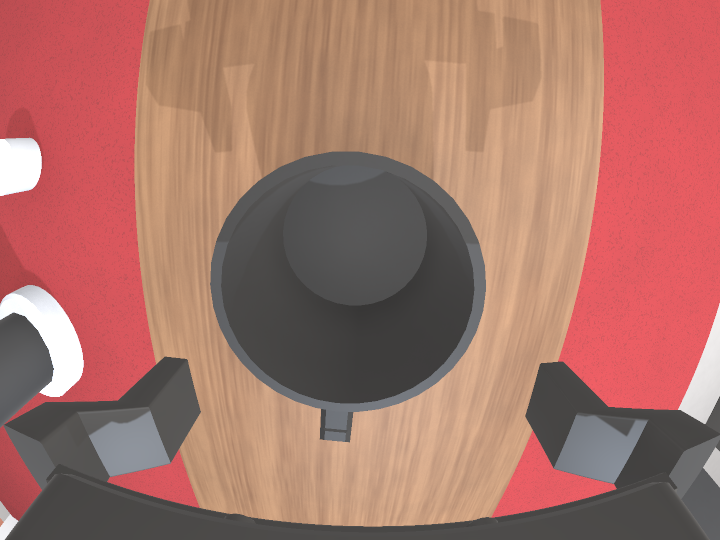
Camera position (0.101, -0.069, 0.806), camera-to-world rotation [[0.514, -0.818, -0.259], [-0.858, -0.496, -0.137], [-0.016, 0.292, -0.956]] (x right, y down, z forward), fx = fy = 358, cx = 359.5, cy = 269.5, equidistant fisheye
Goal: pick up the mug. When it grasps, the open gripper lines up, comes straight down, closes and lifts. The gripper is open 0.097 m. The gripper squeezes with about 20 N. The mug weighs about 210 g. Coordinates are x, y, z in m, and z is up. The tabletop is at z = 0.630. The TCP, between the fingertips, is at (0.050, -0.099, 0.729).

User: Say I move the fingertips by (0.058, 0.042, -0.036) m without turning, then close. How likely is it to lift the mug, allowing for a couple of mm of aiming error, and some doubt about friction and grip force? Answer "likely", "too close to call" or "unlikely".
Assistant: unlikely

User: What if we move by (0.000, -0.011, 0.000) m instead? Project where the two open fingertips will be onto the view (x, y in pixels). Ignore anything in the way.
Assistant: (226, 405) and (554, 403)

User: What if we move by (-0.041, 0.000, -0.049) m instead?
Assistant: (211, 386) and (426, 395)

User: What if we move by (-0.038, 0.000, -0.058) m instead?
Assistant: (221, 370) and (427, 377)

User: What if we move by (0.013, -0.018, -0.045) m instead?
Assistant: (294, 318) and (537, 318)
